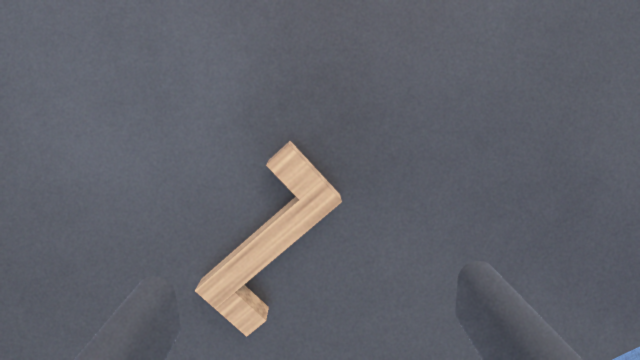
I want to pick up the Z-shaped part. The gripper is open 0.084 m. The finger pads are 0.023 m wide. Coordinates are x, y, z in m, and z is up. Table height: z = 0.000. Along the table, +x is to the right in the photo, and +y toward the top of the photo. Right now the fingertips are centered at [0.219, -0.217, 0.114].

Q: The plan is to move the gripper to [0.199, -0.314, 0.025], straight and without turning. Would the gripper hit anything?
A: No.

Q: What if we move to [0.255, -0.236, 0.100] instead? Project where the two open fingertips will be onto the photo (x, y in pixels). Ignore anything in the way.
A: [302, 330] and [537, 318]

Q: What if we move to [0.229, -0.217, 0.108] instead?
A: [218, 295] and [480, 283]
